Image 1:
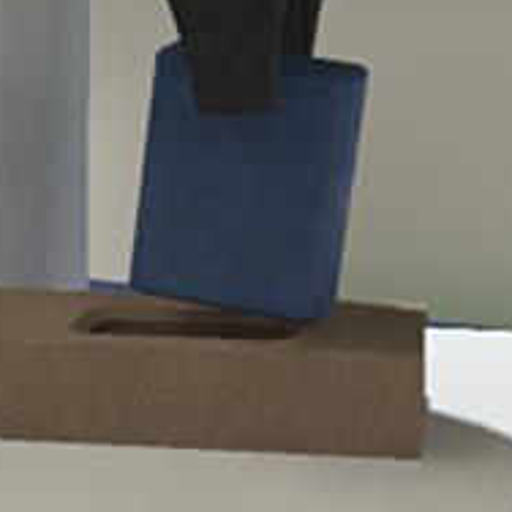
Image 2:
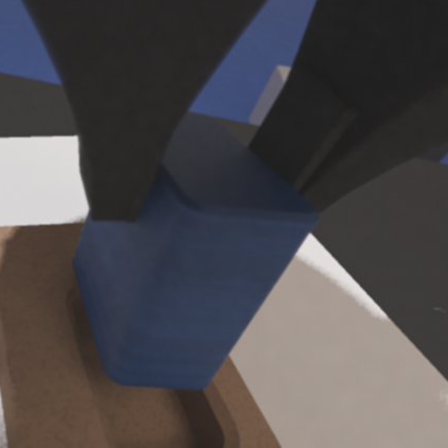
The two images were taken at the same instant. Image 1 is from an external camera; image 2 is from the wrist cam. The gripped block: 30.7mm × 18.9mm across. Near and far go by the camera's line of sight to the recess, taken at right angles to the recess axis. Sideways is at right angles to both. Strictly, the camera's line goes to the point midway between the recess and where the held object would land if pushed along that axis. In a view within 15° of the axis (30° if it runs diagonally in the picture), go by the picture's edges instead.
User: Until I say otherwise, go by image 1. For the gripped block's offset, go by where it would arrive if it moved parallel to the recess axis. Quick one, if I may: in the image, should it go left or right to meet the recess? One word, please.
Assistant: left

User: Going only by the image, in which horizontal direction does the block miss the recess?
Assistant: Rightward

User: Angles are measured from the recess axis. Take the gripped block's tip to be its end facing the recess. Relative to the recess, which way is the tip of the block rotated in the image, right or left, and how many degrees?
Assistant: Left, 7 degrees

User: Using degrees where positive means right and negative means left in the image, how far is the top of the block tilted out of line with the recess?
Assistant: 7°

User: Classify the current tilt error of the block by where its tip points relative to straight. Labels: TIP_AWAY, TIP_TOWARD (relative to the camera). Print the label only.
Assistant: TIP_AWAY

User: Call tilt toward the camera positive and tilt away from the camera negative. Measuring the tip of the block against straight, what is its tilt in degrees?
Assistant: -5°
